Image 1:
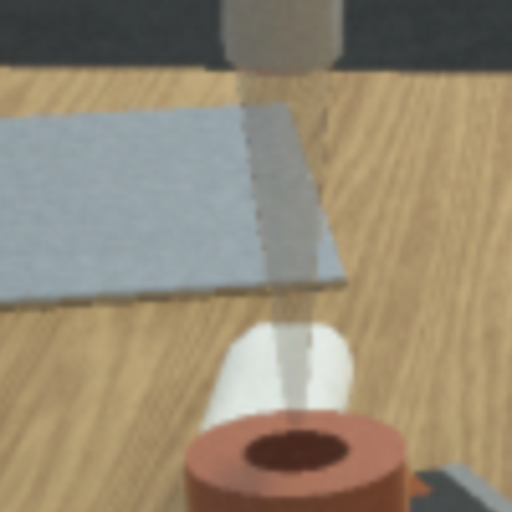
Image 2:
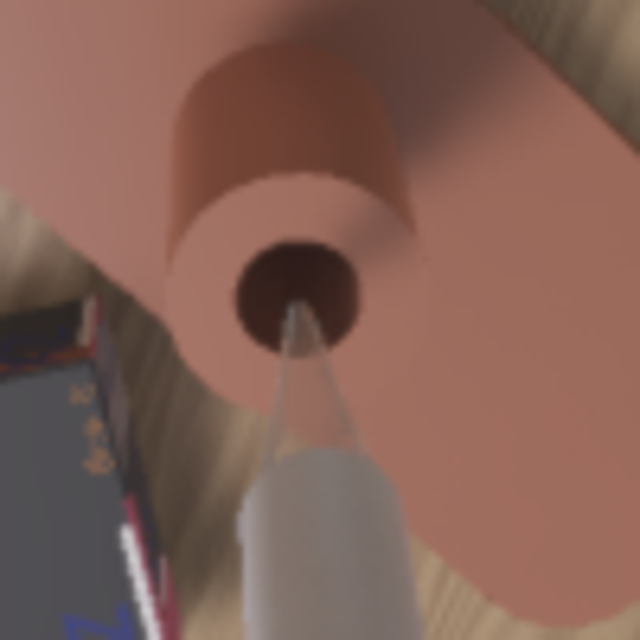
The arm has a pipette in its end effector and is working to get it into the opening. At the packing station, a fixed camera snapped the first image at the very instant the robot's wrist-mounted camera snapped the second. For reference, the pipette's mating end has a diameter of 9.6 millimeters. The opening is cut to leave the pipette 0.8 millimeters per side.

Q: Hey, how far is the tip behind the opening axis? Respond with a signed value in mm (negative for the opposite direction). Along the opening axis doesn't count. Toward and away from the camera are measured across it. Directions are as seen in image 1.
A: 0
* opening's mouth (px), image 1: (296, 451)
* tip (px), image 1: (296, 422)
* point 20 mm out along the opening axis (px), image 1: (290, 269)
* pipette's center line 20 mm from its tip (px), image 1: (289, 239)
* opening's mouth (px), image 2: (298, 298)
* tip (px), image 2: (299, 311)
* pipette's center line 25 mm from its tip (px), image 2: (312, 434)
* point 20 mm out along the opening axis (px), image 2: (308, 392)
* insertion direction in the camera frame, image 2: [0.01, -0.56, 0.83]
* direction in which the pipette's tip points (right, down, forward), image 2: [0.01, -0.55, 0.83]
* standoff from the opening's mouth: 3 mm
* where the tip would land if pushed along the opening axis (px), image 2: (297, 297)
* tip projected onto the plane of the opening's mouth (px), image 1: (297, 451)
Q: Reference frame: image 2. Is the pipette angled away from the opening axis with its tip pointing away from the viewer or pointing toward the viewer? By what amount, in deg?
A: 0.2 degrees away
